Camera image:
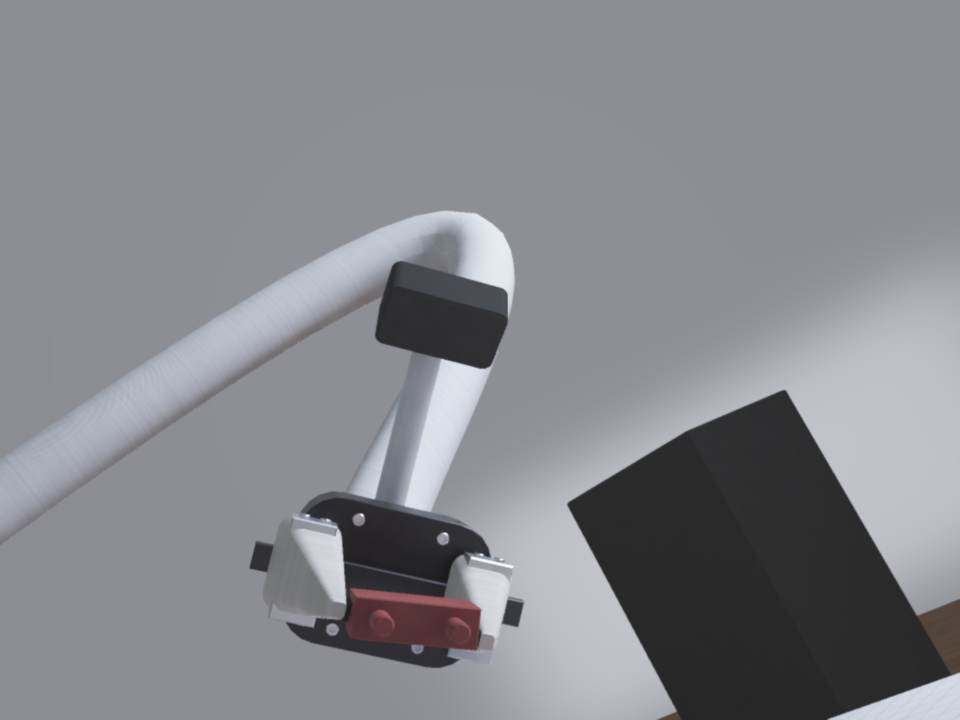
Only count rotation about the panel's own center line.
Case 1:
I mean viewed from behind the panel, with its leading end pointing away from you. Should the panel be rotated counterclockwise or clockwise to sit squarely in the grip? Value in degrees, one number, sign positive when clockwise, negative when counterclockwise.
-6
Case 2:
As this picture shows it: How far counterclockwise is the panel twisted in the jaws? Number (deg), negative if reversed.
6
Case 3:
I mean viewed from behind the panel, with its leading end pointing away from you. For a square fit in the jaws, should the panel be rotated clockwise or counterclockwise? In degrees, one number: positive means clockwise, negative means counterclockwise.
-6
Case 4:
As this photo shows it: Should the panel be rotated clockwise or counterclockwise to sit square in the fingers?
clockwise
